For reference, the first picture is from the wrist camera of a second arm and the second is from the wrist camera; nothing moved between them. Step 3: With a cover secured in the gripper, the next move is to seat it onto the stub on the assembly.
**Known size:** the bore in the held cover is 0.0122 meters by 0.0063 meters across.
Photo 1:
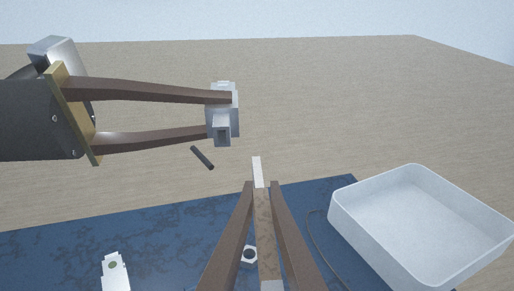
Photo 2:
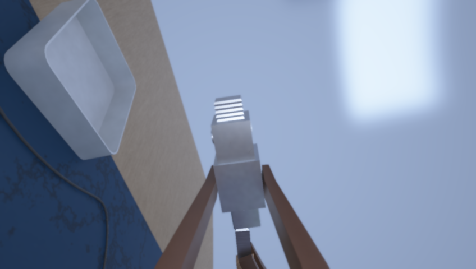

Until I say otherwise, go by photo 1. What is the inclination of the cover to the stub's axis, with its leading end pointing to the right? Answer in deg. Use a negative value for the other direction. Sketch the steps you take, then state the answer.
Leading end at (221, 137)
50 mm back along its center line: (223, 105)
If it were straight, that would be at (222, 102)
The difference has a component of 0.8 px to the right
At about 1.17 px/mm, that's 0.8 / 1.17 = 0.7 mm
Its back end leans asin(0.7 / 50) = 1° that way, so its leading end points to the left
Answer: -1
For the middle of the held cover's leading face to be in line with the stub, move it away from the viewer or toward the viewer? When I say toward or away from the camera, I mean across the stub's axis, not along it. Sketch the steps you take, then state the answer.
Photo 1: leading end at (221, 137), stub at (255, 161)
Photo 2: leading end at (247, 222), stub at (242, 227)
Let g be the gap along the axis, d the offset away from photo 1's camera, and s the offset to the right in photo 1
s ≈ -22.7 mm
In photo 1 it looks 20.4 mm out along the axis: 0.67 g - 0.74 d - 0.06 s = 20.4
In photo 2 it looks 3.8 mm across the axis (right is positive): -1.0 d + 0.06 s = 3.8
Solving: g = 22.7 mm, d = -5.2 mm
Answer: Away
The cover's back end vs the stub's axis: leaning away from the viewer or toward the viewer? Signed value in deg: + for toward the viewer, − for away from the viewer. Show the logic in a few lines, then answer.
Leading end at (221, 137)
50 mm back along its center line: (223, 105)
If it were straight, that would be at (222, 102)
The difference has a component of 3.0 px away from the viewer
At about 1.01 px/mm, that's 3.0 / 1.01 = 3.0 mm
Its back end leans asin(3.0 / 50) = 3° that way, so its leading end points toward the viewer
Answer: -3
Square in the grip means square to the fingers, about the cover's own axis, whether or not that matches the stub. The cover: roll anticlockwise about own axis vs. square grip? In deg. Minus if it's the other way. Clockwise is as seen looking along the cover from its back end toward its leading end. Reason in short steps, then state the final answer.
Across its leading end, its midline runs from (213, 137) to (230, 136)
Square in the fingers, that would run from (213, 137) to (230, 136)
So it's rolled about 0°
Answer: 0
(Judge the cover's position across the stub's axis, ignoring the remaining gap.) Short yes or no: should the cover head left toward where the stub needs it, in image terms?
No
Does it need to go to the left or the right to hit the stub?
right
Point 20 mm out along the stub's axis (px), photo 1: (253, 143)
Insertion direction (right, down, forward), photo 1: [0.08, 0.62, -0.78]
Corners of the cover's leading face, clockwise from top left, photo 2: (234, 218), (259, 215), (261, 226), (233, 229)
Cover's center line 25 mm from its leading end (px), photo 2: (242, 190)
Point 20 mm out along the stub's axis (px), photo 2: (240, 205)
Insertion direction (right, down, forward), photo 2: [0.08, 0.93, 0.35]
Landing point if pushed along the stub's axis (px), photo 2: (249, 248)
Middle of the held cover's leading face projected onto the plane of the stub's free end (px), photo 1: (221, 157)
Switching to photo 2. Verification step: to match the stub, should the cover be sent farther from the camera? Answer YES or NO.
YES
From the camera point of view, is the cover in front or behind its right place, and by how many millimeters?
In front, 22.9 mm
